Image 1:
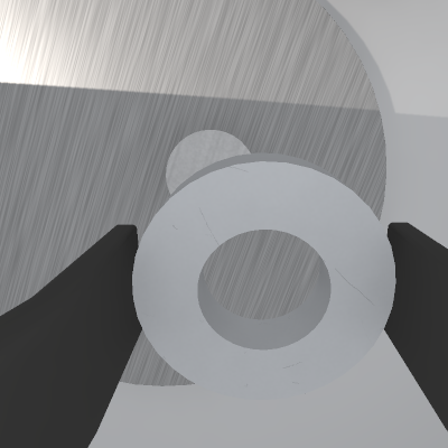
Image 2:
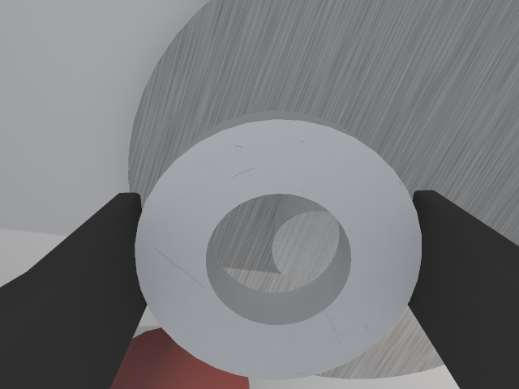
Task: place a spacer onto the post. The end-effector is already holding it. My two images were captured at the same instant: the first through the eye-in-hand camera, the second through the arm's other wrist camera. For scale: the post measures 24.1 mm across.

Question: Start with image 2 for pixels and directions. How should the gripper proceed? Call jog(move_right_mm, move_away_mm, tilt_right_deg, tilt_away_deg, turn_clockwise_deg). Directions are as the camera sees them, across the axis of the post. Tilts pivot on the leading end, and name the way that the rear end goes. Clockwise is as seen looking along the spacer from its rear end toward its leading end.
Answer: jog(9.4, 18.2, -6, 5, 0)
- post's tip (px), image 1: (211, 175)
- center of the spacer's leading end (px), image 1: (261, 268)
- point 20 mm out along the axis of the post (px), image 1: (214, 184)
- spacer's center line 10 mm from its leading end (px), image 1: (263, 289)
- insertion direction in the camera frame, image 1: [-0.11, -0.21, 0.97]
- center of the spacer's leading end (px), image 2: (275, 236)
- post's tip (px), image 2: (316, 251)
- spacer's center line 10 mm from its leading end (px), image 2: (278, 259)
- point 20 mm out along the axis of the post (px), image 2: (319, 297)
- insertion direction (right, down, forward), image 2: [0.09, -0.39, 0.91]
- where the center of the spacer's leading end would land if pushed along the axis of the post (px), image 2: (281, 188)
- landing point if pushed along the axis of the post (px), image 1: (248, 239)
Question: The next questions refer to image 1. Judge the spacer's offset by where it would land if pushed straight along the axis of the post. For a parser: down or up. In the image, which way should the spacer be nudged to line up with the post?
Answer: up
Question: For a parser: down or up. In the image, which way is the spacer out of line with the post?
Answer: down
